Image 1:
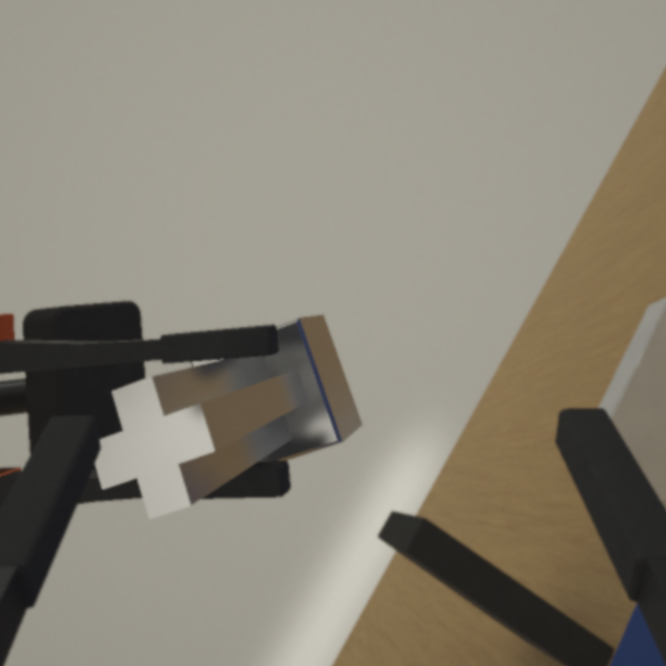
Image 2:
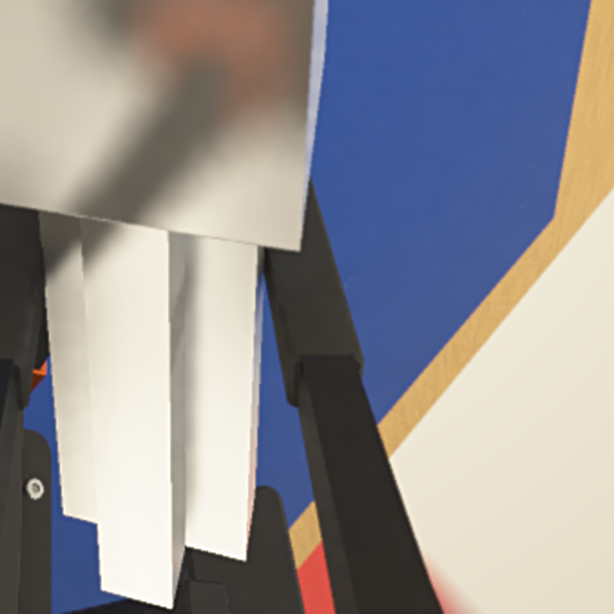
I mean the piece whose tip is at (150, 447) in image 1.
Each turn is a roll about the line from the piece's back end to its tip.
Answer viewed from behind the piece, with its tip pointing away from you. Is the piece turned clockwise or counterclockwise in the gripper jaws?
clockwise
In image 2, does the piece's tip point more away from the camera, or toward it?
away
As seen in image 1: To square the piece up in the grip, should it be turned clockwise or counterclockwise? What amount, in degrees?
clockwise, 15°
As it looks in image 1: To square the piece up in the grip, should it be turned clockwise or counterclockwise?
clockwise
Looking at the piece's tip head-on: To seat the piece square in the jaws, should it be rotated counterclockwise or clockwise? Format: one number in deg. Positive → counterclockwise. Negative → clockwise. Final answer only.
-15
